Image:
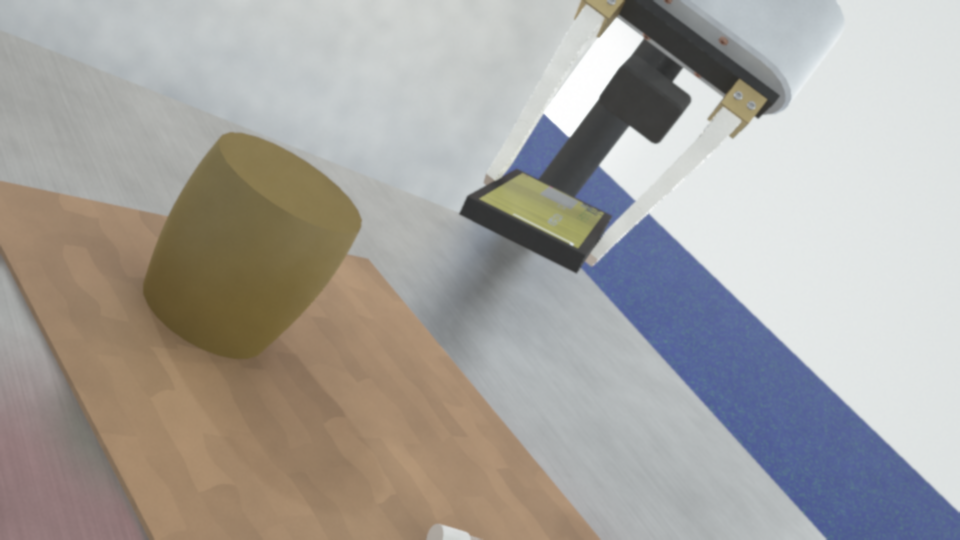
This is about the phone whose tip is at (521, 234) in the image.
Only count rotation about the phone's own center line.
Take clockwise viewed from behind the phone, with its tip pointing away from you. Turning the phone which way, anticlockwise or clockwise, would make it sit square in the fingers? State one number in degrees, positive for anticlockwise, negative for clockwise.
+11
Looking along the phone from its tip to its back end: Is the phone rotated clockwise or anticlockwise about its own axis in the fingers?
anticlockwise
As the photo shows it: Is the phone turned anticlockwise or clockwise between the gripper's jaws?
anticlockwise
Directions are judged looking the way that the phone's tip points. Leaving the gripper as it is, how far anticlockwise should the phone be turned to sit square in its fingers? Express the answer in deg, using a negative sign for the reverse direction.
+11
